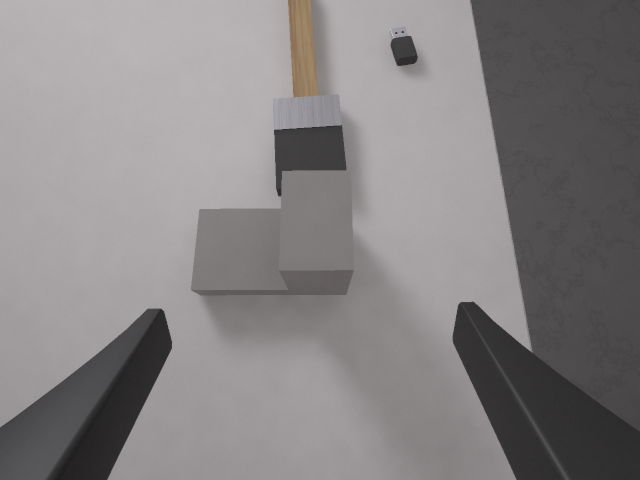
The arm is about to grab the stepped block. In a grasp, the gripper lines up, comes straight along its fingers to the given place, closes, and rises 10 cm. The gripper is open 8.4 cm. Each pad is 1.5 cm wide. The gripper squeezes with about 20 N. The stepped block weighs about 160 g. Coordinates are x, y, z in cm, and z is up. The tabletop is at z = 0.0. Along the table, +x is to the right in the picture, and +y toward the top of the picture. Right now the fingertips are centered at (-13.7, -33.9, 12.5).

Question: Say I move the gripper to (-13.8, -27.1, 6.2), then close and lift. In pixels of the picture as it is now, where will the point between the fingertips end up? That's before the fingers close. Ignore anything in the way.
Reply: (315, 201)

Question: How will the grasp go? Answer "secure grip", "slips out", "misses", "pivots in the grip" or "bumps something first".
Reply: secure grip

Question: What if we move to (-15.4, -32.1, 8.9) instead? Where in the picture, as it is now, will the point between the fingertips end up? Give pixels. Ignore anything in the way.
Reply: (274, 288)

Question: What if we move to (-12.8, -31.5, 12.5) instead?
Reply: (342, 247)

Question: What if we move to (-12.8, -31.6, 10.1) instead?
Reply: (340, 268)

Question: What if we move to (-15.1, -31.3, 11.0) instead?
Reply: (275, 255)
